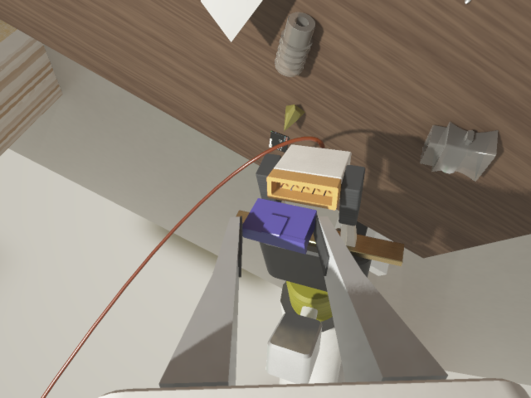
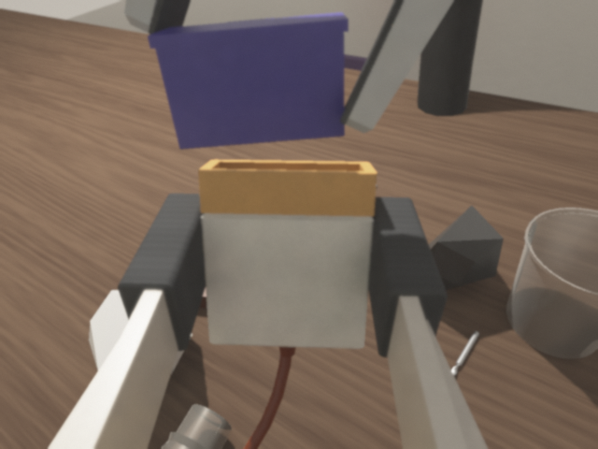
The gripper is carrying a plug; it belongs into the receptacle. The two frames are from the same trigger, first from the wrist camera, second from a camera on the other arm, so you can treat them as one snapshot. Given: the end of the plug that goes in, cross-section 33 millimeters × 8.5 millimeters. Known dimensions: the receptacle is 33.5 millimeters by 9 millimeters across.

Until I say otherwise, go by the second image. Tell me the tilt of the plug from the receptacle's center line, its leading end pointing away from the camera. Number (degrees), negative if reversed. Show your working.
If it were straight, the plug would be seen about 83° from end-on
It's seen about 69° from end-on
Its back end leans 83 - 69 = 14° closer to the camera, so its leading end points farther from the camera
=> 14
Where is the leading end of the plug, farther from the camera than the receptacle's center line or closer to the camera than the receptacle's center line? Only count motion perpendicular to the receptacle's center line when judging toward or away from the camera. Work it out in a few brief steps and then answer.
The second image: leading end at (262, 135), receptacle at (288, 166)
The first image: leading end at (287, 208), receptacle at (300, 193)
Let g be the gap along the axis, d the offset away from the second image's camera, and s the offset to the right in the second image
s ≈ -5.5 mm
In the second image it looks 6.2 mm out along the axis: 0.98 g + 0.19 d + 0.01 s = 6.2
In the first image it looks 10.5 mm out along the axis: 0.59 g - 0.73 d - 0.36 s = 10.5
Solving: g = 7.5 mm, d = -5.6 mm
=> closer
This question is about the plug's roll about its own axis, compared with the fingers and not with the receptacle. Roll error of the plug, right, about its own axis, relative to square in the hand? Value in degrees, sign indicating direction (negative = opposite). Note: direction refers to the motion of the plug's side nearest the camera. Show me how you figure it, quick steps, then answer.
Across its leading end, its midline runs from (184, 142) to (342, 129)
Square in the fingers, that would run from (190, 134) to (342, 136)
So it's rolled about 14° right
=> 14
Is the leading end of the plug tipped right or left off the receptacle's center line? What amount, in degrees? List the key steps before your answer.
Leading end at (262, 135)
20 mm back along its center line: (249, 30)
If it were straight, that would be at (261, 30)
The difference has a component of 10.0 px left
At about 5.37 px/mm, that's 10.0 / 5.37 = 1.9 mm
Its back end leans asin(1.9 / 20) = 5° that way, so its leading end points right
=> 5 degrees right
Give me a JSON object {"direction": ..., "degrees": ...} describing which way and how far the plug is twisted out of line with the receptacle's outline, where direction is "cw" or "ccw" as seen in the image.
{"direction": "ccw", "degrees": 3}
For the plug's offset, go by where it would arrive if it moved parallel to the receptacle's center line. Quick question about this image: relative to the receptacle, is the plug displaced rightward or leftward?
It's displaced leftward.
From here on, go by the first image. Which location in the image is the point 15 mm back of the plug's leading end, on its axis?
(276, 230)
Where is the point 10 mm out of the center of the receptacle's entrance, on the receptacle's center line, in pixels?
(295, 203)
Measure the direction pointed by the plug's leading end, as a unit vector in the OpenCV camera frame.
[0.41, -0.72, 0.57]
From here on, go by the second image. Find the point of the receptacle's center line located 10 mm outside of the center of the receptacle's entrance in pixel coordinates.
(288, 121)
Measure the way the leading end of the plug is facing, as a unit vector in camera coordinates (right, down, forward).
[0.08, 0.83, 0.55]
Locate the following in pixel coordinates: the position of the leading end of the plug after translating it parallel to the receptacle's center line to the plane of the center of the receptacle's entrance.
(263, 171)
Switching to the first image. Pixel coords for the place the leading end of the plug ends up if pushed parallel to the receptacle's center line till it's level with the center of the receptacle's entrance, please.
(291, 201)
